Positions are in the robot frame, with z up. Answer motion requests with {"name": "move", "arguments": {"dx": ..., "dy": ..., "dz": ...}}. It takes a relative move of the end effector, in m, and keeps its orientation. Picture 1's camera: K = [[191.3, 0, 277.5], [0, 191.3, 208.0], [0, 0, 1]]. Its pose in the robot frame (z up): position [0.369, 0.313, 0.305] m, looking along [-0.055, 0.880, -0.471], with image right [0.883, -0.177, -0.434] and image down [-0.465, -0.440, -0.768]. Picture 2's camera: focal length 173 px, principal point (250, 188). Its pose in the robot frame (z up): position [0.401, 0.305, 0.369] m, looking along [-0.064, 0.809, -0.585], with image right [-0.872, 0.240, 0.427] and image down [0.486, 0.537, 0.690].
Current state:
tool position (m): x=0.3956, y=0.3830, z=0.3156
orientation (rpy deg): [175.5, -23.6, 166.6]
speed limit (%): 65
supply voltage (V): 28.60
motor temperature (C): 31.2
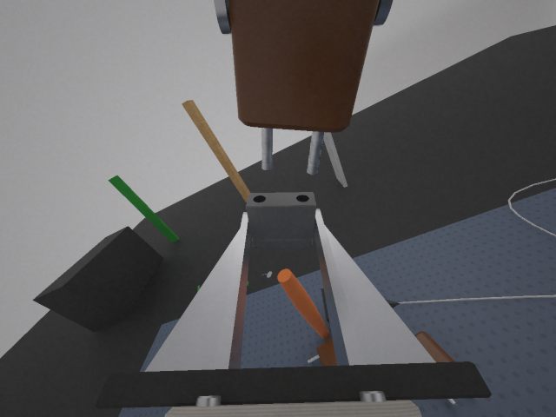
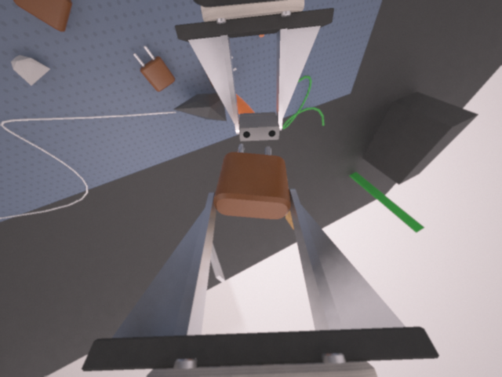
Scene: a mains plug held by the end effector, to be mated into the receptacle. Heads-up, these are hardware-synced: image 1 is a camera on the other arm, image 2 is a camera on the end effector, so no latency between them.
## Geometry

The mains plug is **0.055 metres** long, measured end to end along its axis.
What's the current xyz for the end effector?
x=0.3956, y=0.3830, z=0.3156
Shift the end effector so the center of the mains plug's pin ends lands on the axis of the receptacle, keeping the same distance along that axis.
{"name": "move", "arguments": {"dx": -0.0044, "dy": -0.0031, "dz": 0.0012}}
